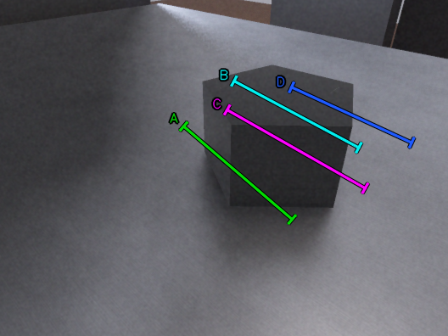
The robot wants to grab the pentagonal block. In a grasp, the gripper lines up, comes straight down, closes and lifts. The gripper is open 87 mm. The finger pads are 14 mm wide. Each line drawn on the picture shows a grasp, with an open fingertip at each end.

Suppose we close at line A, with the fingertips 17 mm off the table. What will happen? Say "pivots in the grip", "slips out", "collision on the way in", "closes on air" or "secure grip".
slips out
